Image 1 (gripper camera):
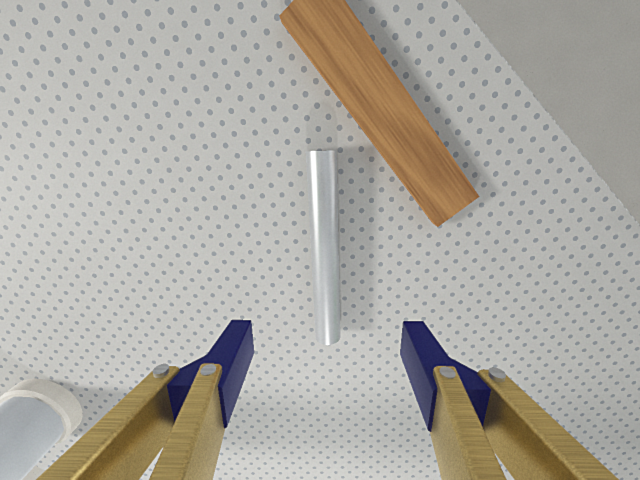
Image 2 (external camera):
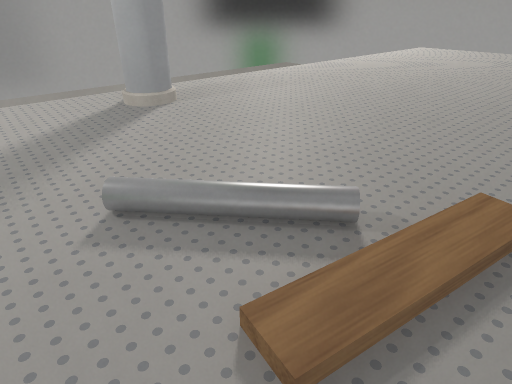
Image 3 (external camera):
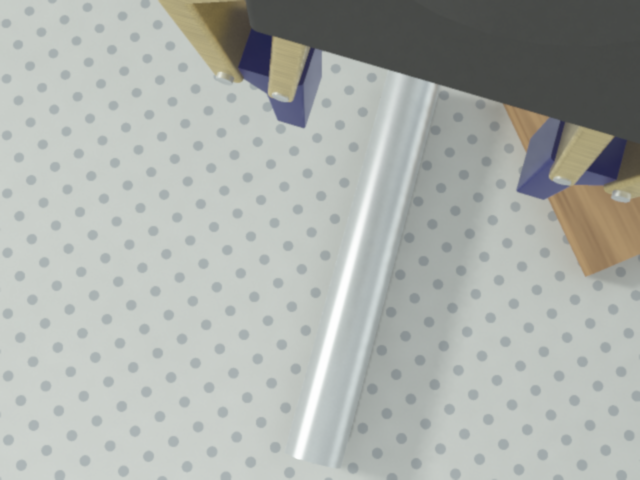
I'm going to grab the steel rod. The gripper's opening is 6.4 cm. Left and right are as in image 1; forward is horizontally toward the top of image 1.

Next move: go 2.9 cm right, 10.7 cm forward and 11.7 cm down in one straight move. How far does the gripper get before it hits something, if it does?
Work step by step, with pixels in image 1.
Path of the gripper's tip: (326, 337) to (368, 106)
Height above the table: 16.6 cm to 4.9 cm
Nothing is in the way.
Answer: All the way
